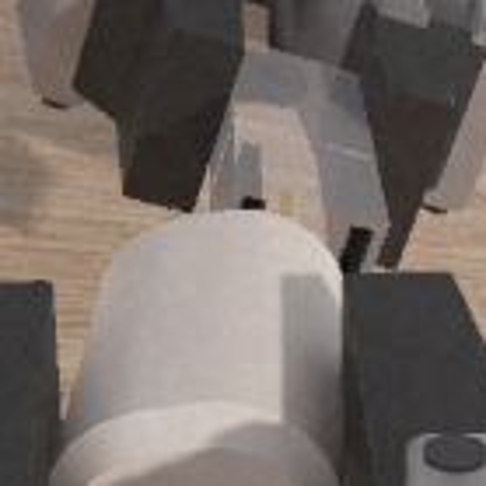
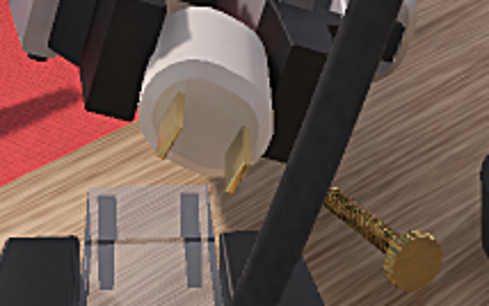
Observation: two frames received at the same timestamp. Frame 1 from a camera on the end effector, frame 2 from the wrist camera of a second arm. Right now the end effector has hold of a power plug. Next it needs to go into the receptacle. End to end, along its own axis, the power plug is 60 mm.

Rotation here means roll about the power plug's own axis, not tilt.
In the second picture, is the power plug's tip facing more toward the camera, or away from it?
toward
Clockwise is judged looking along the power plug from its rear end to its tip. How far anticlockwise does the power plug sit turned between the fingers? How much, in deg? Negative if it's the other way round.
+11
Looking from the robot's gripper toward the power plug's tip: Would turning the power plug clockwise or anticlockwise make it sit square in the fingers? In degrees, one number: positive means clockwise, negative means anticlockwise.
+11
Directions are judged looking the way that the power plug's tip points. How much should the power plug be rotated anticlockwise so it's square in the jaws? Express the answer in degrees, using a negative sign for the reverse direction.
-11
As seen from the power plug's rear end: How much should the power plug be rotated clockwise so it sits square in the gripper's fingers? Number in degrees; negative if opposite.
+11
